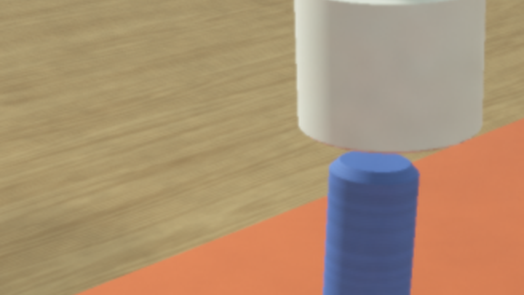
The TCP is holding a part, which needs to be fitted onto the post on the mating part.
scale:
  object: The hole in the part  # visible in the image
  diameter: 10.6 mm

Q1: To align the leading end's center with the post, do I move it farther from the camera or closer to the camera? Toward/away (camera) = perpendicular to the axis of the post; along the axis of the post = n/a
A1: Farther
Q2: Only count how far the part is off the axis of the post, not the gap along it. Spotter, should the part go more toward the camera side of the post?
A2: No
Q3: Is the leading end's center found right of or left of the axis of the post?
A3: Right
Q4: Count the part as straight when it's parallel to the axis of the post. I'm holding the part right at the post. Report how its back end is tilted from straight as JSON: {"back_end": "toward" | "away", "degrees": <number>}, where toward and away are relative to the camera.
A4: {"back_end": "toward", "degrees": 2}
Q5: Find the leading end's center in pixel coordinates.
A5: (390, 125)
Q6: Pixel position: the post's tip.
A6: (375, 160)
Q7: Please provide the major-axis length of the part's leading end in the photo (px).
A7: 182
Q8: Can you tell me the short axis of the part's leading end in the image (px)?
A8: 56
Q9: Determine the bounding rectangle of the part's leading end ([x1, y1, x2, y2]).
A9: [298, 98, 481, 154]
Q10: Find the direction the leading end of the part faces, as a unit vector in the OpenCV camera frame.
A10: [-0.02, 0.88, 0.47]
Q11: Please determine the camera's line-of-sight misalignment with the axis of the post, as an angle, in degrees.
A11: 73
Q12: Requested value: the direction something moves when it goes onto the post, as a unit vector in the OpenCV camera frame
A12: [-0.08, 0.90, 0.44]
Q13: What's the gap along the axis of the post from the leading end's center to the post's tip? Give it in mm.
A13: 6.2 mm
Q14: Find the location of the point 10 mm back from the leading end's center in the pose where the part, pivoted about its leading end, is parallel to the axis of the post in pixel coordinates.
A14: (397, 26)
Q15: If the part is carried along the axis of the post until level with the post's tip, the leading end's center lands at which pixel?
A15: (386, 183)
